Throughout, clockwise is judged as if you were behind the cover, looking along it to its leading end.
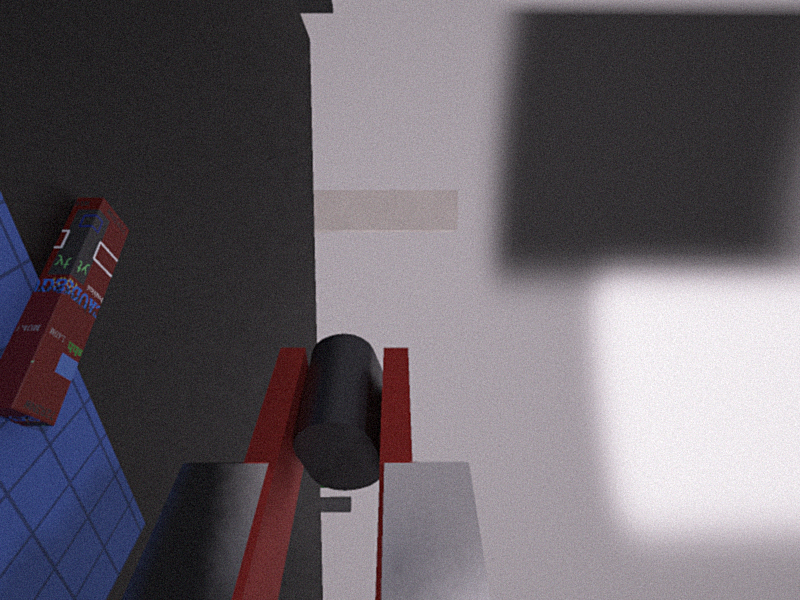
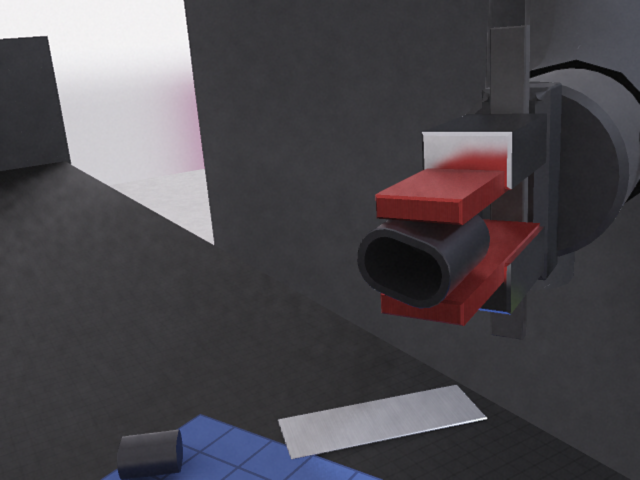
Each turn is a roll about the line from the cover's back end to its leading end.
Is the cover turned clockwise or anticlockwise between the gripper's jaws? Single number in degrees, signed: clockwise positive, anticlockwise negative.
-17
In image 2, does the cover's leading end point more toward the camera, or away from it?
toward
